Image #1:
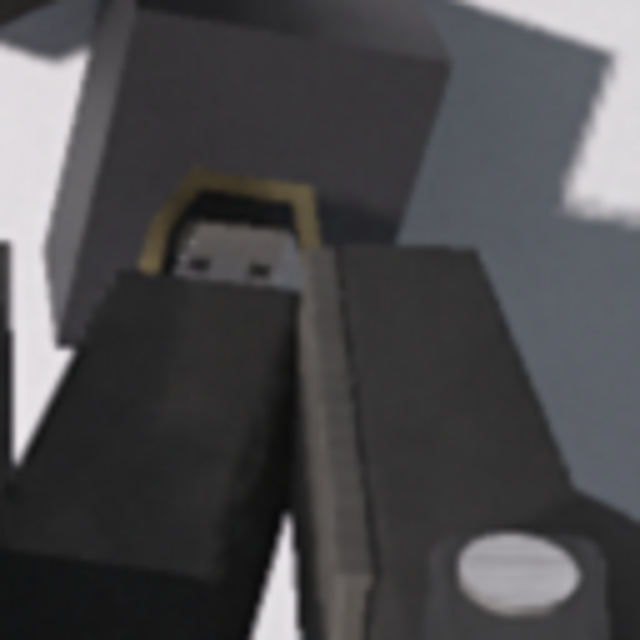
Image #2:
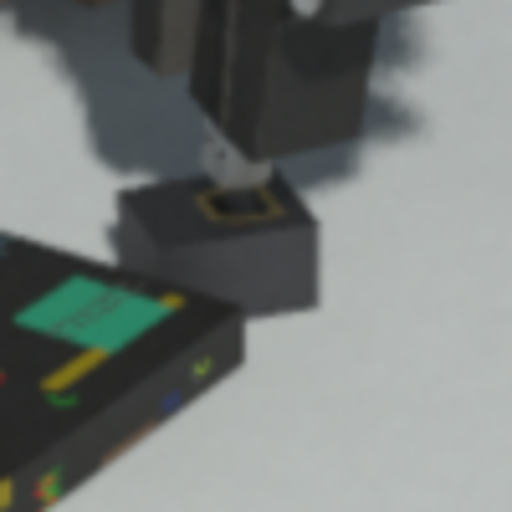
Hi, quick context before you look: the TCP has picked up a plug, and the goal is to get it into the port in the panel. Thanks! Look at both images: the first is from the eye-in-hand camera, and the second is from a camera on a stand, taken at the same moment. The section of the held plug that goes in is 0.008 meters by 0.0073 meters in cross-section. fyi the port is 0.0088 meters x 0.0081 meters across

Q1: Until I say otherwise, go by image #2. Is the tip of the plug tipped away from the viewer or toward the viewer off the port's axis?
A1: Away
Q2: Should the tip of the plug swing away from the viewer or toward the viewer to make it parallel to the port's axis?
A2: Toward
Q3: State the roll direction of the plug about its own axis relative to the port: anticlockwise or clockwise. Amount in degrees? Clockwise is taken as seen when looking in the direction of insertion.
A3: Anticlockwise, 12.0°
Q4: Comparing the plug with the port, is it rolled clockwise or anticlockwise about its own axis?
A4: Anticlockwise
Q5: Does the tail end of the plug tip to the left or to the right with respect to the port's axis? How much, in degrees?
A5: Right, 7.7°
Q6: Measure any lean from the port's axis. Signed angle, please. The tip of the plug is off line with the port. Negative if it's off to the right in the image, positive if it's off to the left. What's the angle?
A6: 7.7°
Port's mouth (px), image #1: (232, 250)
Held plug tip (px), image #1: (243, 280)
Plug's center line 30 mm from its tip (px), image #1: (140, 547)
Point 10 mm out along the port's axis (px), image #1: (254, 328)
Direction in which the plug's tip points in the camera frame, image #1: [0.26, -0.46, 0.85]
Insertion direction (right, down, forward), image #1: [-0.05, -0.50, 0.87]
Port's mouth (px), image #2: (237, 203)
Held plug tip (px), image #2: (232, 169)
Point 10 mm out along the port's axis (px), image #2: (237, 139)
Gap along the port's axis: 5.6 mm
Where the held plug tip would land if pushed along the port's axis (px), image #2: (232, 205)
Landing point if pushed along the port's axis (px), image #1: (230, 237)
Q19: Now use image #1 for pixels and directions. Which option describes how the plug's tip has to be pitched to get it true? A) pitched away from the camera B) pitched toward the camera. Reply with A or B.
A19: B
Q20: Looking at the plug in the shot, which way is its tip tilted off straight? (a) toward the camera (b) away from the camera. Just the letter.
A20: b
